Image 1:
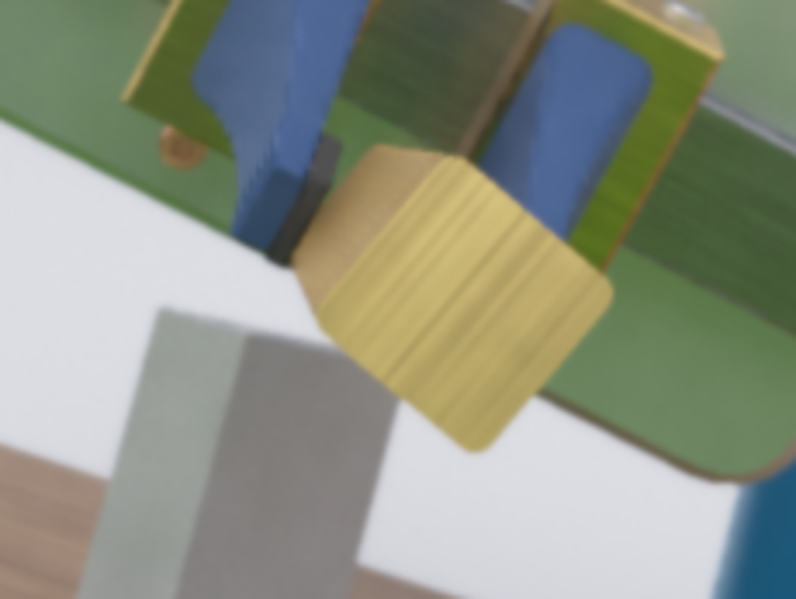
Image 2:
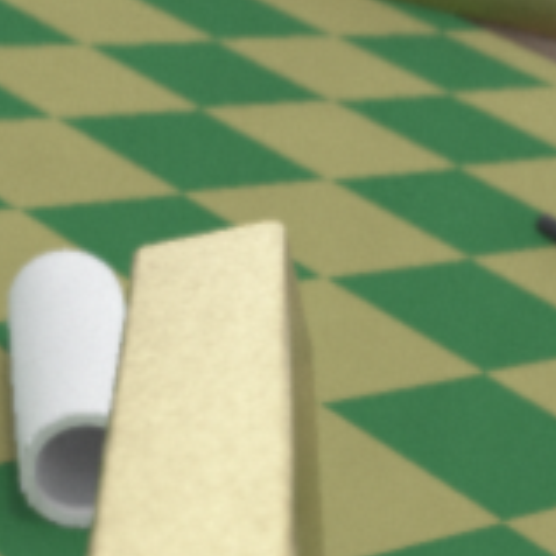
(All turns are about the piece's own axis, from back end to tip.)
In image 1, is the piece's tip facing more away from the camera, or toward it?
Toward
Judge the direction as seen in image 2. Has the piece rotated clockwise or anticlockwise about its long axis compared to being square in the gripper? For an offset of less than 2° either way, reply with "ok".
Anticlockwise
